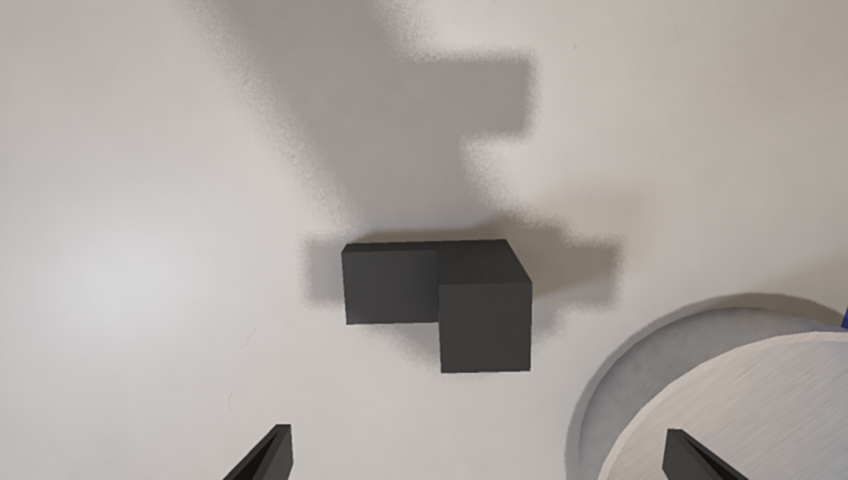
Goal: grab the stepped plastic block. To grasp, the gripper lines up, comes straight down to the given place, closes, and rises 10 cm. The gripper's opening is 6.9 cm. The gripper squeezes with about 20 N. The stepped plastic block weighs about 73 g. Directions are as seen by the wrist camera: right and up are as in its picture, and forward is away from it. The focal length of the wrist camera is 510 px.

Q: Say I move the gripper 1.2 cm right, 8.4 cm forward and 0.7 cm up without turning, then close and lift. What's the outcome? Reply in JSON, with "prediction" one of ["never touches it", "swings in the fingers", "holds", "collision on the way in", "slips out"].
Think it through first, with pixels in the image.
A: Open fingertips: (389, 326) and (585, 329)
Their height above the table: 5.5 cm
Way in: clear.
The fingers overlap it by 0.5 cm from their tips.
Width at the pads: 3.1 cm
Once gripped, the pads press on it head-on.
Weight: about 73 g
Center of mass: (454, 293), 1.0 cm horizontally from the middle of where it's gripped
The pads can hold that.
Answer: {"prediction": "holds"}
